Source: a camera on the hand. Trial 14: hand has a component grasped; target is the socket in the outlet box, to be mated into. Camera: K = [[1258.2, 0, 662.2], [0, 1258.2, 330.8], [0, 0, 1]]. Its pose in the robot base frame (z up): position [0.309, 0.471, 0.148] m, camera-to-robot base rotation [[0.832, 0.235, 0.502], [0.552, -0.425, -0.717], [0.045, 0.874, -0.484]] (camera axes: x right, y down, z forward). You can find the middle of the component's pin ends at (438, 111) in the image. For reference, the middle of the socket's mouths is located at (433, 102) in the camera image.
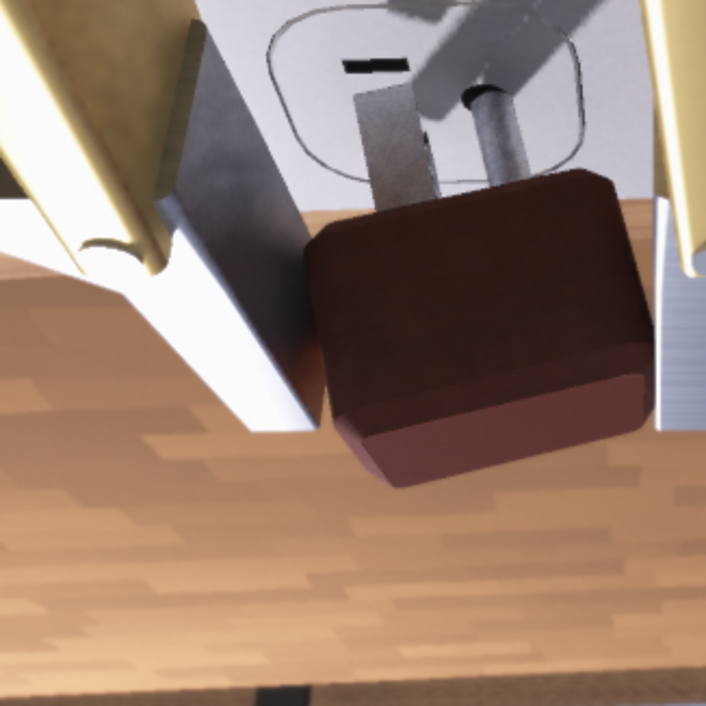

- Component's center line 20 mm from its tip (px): (475, 270)
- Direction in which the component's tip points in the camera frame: [-0.25, -0.90, 0.35]
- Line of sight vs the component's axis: 58°
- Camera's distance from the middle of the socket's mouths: 14.6 cm
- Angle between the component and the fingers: 96°
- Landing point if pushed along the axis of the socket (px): (439, 98)
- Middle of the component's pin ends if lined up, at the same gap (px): (432, 114)

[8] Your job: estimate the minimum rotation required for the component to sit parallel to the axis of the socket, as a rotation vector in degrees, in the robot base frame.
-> [0, -14, 0]

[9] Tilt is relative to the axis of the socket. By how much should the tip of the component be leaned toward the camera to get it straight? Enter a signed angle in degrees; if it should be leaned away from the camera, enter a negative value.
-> -6°

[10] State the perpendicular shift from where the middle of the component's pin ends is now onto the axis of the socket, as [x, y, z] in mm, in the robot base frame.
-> [-0.3, -0.9, 0.0]

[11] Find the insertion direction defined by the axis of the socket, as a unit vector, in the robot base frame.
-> [0.00, 0.00, -1.00]

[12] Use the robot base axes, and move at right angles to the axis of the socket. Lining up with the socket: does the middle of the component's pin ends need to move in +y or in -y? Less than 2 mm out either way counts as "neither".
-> neither

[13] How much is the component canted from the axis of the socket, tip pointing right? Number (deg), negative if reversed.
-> -13

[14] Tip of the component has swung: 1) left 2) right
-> 1

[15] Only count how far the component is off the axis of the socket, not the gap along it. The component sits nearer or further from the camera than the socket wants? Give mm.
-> Nearer, 1 mm.

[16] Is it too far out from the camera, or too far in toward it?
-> Too far in toward the camera, 1 mm.

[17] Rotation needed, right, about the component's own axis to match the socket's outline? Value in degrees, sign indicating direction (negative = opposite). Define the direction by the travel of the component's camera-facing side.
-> 0

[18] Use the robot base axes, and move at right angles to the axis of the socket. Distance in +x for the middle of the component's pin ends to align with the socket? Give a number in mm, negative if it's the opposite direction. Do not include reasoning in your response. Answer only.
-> 0
